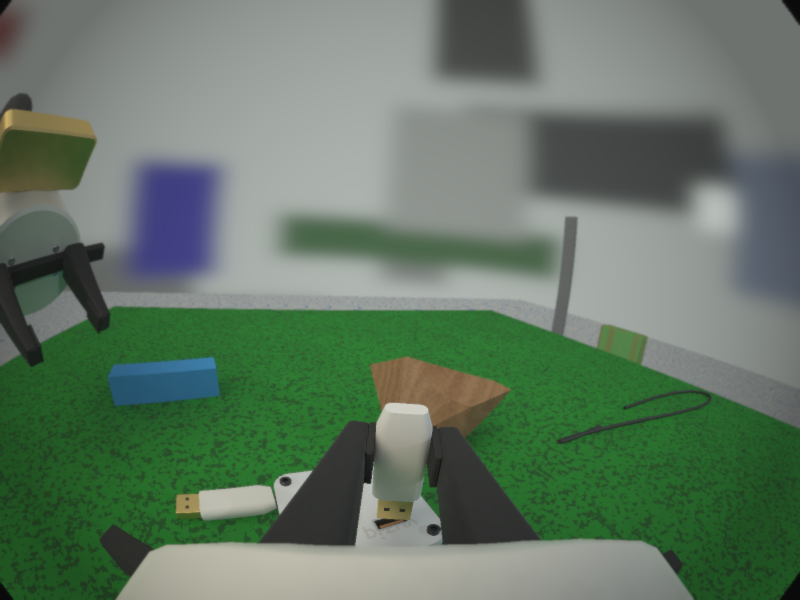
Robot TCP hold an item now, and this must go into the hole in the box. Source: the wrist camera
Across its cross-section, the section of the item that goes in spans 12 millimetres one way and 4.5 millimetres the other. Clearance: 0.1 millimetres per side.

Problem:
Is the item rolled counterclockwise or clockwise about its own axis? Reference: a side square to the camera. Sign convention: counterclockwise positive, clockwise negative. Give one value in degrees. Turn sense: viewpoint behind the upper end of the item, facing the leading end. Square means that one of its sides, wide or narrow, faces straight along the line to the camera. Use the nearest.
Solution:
4
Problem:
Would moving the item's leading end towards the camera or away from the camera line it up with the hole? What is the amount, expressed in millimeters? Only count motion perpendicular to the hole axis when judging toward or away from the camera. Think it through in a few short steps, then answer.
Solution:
Leading end at [393, 515], hole at [390, 521]
Gap along the axis ≈ 7.6 mm
Pushed straight in, it lands at [391, 526]
Its miss has a component of 5.6 px towards the camera
Scale that way ≈ 1.91 px/mm
Offset = 5.6 / 1.91 = 2.9 mm
So: 2.9 mm away
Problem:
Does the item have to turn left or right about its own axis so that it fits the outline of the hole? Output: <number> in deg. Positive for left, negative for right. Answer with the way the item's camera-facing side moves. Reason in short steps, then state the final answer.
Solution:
Across its leading end, its midline runs from [376, 513] to [410, 515]
Matched to the hole, that would run from [378, 519] to [408, 510]
So it's rolled about 27° left
So: -27
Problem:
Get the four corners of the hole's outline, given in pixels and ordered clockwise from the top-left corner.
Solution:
[373, 521], [402, 512], [408, 520], [378, 529]
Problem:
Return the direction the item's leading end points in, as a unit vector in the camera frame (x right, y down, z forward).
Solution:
[-0.08, 0.98, 0.17]
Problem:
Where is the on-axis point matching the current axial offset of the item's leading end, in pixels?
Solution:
[392, 509]
